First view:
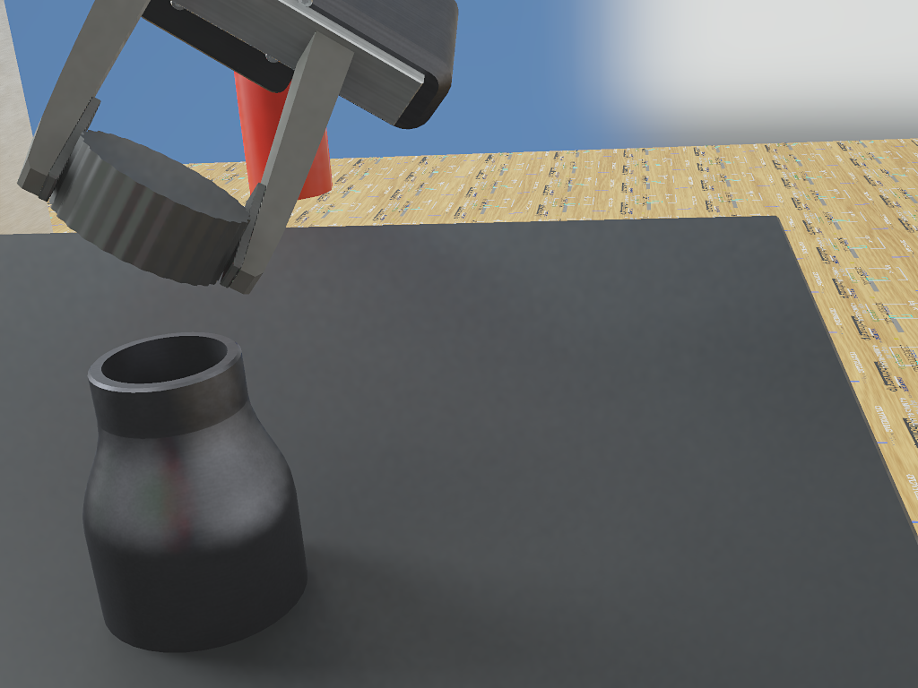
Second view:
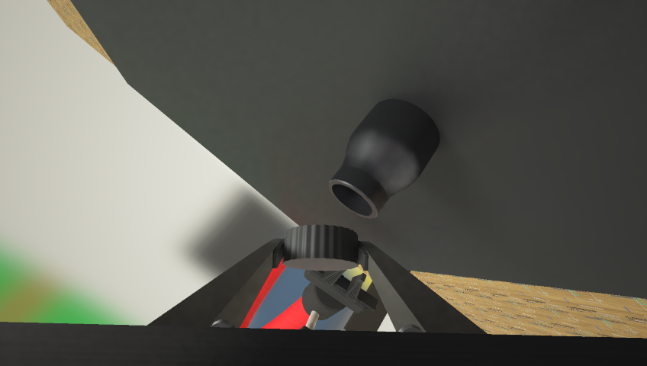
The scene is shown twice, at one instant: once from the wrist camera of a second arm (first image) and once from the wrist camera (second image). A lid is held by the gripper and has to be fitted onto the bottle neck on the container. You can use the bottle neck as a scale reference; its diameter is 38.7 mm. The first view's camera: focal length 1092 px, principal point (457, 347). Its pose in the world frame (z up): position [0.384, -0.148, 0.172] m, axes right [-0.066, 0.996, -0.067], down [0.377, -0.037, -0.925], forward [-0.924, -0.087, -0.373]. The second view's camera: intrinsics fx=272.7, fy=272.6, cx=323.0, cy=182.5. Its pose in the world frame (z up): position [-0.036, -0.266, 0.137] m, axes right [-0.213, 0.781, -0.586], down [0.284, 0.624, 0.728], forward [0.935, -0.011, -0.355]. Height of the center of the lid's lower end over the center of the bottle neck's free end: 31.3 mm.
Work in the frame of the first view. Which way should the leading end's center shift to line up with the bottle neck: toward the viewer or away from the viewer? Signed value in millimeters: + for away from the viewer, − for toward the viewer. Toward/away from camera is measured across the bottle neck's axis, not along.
-2.9
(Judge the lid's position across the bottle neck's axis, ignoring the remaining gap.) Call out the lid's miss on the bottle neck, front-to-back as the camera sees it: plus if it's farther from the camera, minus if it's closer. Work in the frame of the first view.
+2.9 mm
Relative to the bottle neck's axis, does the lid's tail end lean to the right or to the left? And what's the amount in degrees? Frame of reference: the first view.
right, 34°
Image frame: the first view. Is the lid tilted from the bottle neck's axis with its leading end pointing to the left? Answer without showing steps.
yes
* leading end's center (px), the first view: (136, 239)
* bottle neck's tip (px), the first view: (165, 358)
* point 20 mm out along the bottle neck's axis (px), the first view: (151, 284)
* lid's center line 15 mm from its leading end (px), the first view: (163, 186)
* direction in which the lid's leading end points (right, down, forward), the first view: [-0.50, 0.84, 0.22]
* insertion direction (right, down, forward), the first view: [0.07, 0.93, 0.37]
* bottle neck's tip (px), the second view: (351, 200)
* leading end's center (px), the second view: (321, 235)
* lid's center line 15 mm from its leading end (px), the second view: (320, 260)
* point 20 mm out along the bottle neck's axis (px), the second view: (334, 223)
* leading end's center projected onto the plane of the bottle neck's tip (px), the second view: (349, 197)
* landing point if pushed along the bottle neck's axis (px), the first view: (158, 355)
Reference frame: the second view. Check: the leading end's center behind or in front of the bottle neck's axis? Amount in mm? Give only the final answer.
in front, 2.3 mm
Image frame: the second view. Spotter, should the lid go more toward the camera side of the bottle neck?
No
